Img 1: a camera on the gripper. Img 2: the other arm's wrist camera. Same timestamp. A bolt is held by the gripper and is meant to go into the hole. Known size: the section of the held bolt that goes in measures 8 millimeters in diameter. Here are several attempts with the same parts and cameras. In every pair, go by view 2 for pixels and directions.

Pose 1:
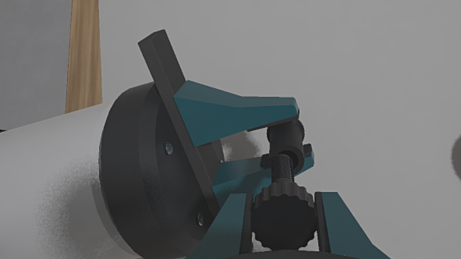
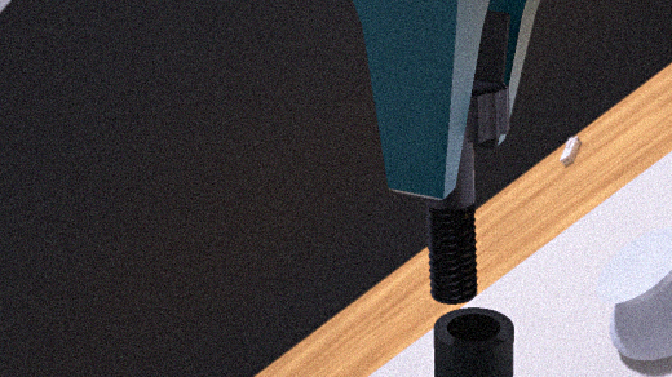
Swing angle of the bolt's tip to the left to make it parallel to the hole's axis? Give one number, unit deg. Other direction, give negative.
1.7
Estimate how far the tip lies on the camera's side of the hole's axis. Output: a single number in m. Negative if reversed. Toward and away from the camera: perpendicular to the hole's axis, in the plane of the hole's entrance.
0.0008
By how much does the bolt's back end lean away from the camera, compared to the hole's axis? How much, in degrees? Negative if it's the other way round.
1.2
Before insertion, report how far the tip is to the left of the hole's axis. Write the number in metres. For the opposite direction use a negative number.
0.0032
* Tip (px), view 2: (454, 294)
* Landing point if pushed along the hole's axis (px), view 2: (454, 329)
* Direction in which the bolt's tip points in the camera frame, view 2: [0.03, 0.96, 0.27]

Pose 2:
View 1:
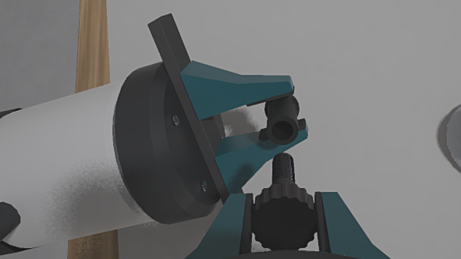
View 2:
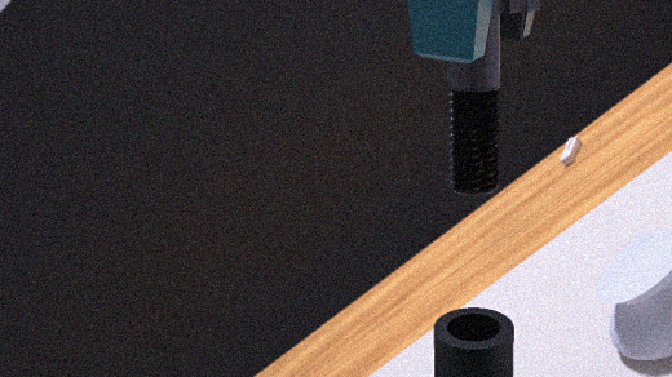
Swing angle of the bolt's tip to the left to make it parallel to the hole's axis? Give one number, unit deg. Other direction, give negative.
0.0
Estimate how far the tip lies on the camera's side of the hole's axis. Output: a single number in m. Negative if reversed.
0.0000
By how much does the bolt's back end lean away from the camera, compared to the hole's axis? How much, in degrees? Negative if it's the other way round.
0.0
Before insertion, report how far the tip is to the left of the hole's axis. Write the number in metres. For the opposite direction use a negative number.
0.0000
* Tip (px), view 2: (473, 187)
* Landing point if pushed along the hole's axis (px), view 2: (473, 327)
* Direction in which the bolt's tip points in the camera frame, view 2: [0.00, 0.96, 0.29]

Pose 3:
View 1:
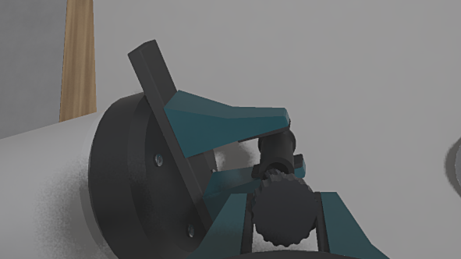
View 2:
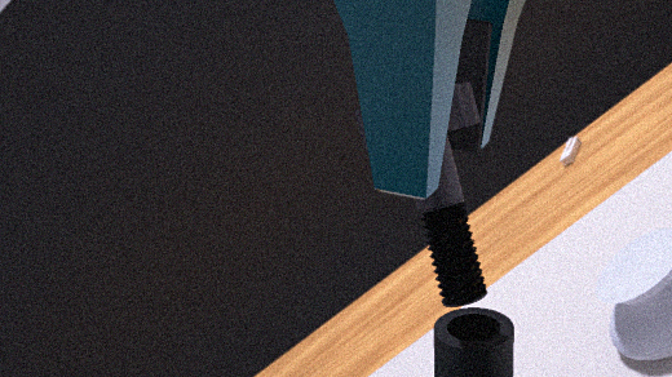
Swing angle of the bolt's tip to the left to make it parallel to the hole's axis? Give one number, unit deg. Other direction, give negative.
14.3
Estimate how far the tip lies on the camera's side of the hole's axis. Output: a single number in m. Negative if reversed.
0.0011
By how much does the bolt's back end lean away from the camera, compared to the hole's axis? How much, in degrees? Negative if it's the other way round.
12.6
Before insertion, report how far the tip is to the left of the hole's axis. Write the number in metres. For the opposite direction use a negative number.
0.0014
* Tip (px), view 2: (465, 299)
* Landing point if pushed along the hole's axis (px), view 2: (465, 330)
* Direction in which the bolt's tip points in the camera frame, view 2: [0.25, 0.97, 0.07]

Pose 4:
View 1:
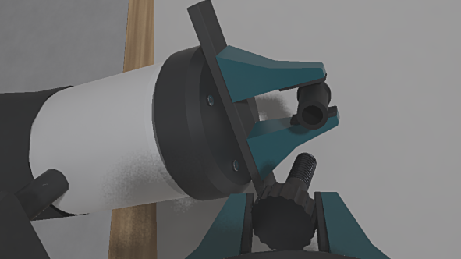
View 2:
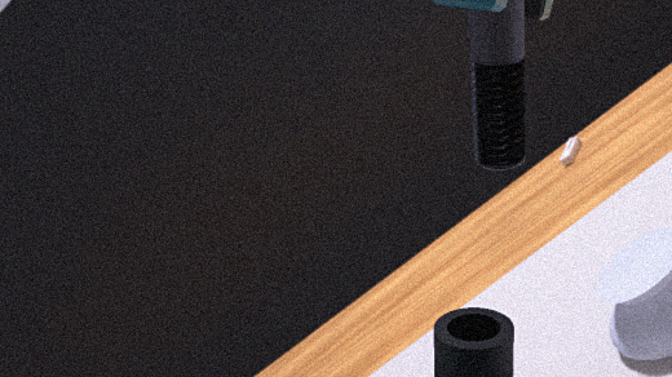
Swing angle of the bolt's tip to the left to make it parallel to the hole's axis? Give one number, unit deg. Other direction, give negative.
2.1
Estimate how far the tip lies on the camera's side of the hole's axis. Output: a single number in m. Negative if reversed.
0.0024
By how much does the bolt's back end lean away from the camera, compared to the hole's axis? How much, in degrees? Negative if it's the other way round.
-8.9
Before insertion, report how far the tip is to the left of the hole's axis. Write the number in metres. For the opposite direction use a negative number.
-0.0040
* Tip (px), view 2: (499, 159)
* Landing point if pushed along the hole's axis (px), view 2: (497, 334)
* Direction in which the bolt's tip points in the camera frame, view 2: [0.04, 0.90, 0.43]
